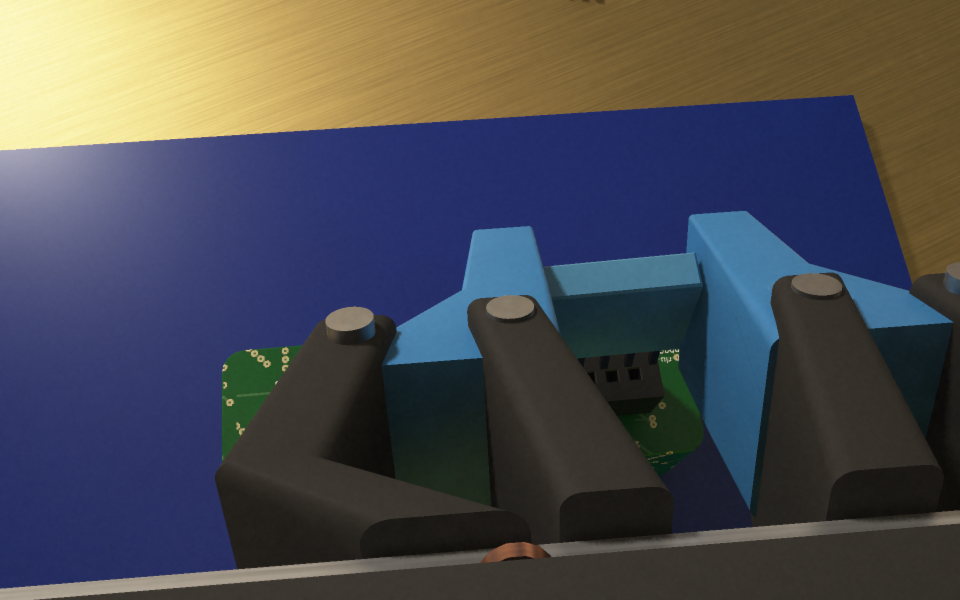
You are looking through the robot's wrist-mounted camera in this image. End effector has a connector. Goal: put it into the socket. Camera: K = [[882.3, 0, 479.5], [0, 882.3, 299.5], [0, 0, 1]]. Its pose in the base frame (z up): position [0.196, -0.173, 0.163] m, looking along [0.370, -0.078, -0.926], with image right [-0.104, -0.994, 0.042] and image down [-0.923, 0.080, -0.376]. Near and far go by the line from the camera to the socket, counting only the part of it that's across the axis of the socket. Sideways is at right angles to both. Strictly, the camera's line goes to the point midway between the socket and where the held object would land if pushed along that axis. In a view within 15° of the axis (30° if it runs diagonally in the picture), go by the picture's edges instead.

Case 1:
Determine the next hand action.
Tilt the connector's upper end 7° right, pivoting on its bottom. Shift the connector 0.9 mm left. Then push it straight in.
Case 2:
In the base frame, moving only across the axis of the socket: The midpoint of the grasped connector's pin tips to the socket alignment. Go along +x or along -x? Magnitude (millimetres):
0.5 mm +x
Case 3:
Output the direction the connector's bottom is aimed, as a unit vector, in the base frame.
[-0.09, -0.09, -0.99]
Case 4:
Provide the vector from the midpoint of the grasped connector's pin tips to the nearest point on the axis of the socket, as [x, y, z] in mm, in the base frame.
[0.5, 0.7, 0.0]
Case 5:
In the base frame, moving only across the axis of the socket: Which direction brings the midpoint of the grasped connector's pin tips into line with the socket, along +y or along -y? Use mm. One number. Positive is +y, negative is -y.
0.7
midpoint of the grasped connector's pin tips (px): [603, 365]
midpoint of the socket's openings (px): [589, 377]
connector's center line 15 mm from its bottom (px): [611, 321]
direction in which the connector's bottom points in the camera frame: [0.05, 0.45, 0.89]
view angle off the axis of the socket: 19°
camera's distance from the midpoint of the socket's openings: 13.5 cm
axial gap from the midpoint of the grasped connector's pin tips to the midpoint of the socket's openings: 7.2 mm
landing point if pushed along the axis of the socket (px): [595, 380]
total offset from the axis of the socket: 0.9 mm
